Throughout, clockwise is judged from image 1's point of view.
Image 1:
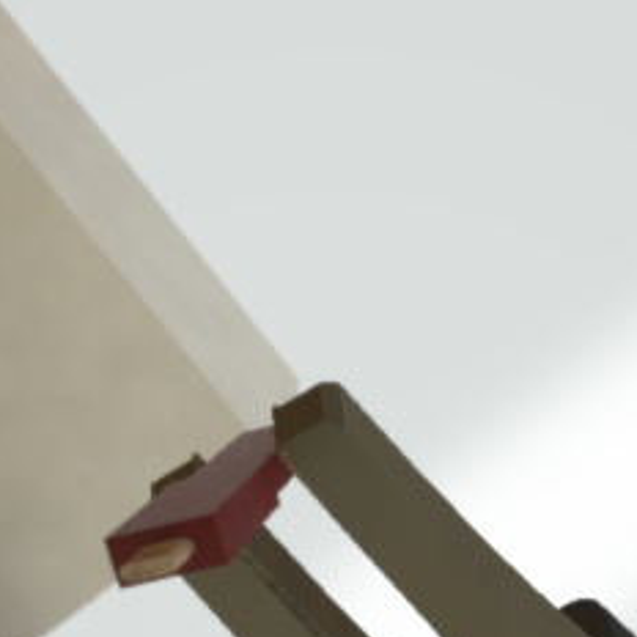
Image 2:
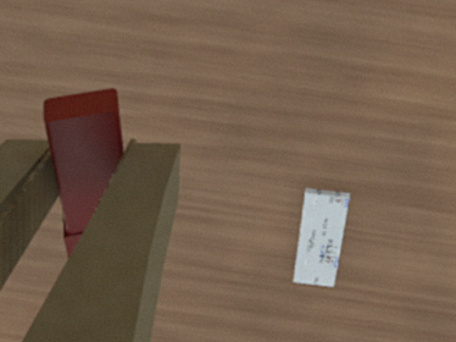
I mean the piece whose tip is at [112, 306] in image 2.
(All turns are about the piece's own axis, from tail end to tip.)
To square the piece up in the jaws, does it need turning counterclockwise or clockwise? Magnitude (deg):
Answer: 16 degrees counterclockwise
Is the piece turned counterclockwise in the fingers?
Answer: no
